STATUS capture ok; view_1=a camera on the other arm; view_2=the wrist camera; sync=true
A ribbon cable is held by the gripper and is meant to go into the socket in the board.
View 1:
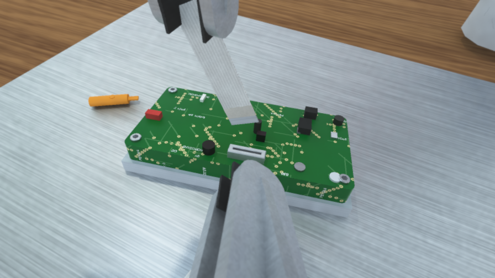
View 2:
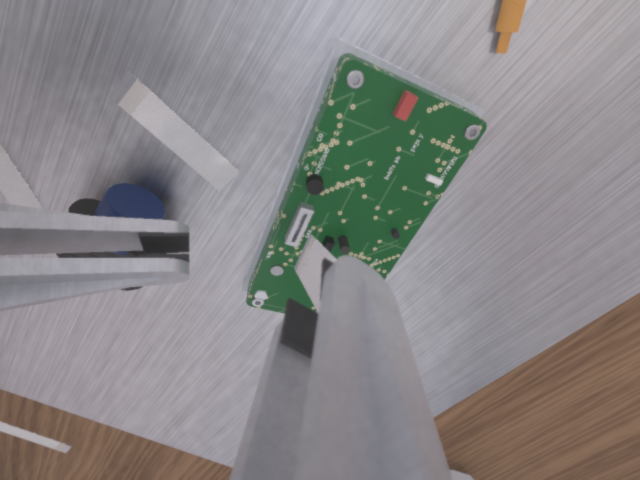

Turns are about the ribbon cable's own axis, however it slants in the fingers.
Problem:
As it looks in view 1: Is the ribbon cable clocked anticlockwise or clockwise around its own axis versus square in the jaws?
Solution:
anticlockwise

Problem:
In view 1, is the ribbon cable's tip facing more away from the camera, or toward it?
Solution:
away

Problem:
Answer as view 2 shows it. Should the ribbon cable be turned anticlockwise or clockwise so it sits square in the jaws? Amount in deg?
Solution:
8° clockwise

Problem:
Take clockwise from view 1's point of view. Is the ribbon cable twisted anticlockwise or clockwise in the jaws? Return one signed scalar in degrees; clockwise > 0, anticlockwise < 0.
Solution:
-8

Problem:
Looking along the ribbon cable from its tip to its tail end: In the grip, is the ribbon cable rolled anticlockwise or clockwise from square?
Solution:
clockwise
